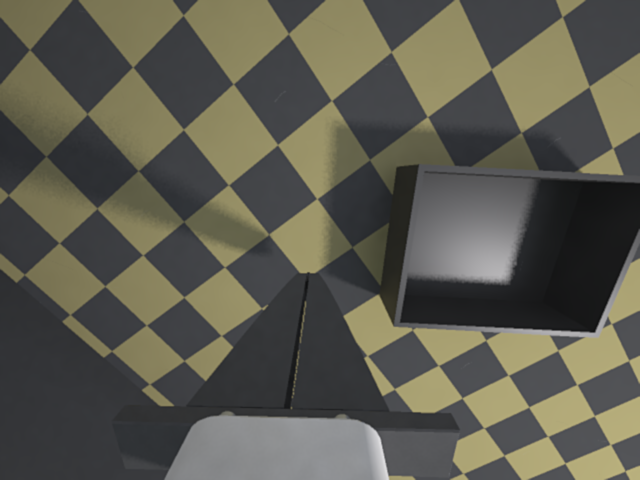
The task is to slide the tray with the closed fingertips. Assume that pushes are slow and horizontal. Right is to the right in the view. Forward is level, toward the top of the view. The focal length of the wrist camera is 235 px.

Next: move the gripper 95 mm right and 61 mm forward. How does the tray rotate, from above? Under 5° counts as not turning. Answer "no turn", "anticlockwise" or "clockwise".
clockwise

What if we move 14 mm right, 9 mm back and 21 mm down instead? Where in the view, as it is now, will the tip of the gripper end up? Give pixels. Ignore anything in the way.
[326, 280]

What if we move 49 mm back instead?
[309, 335]
